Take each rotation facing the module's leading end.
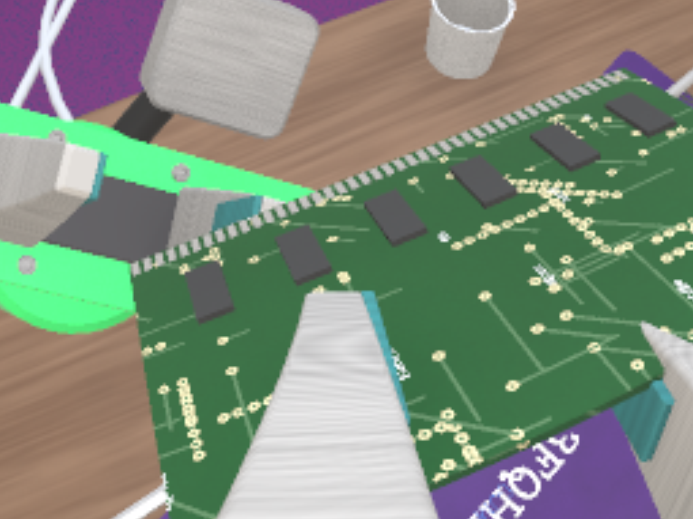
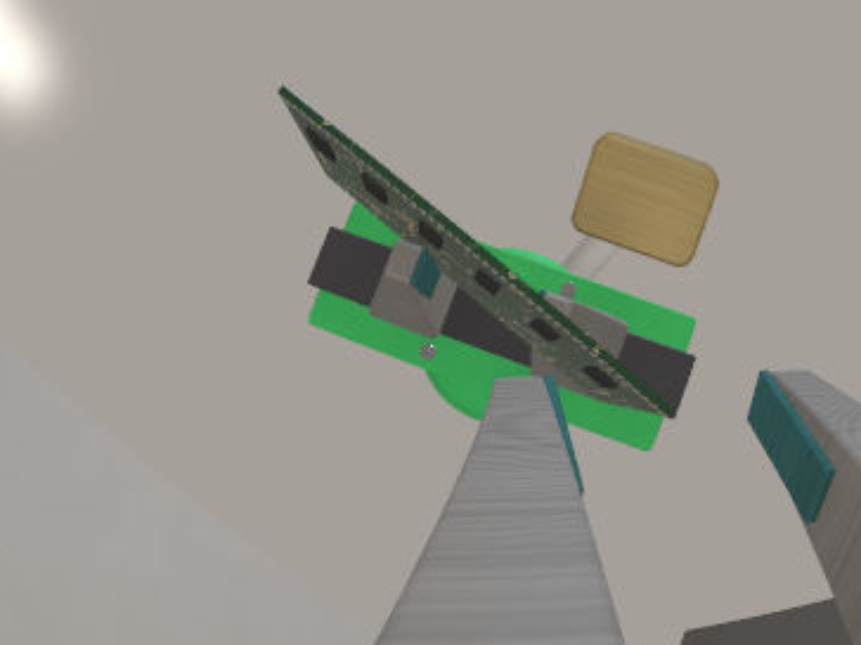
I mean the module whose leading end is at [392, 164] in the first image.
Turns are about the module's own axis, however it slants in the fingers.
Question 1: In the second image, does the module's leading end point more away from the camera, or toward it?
toward

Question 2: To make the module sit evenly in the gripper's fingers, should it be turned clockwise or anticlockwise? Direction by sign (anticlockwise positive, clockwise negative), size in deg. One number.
19
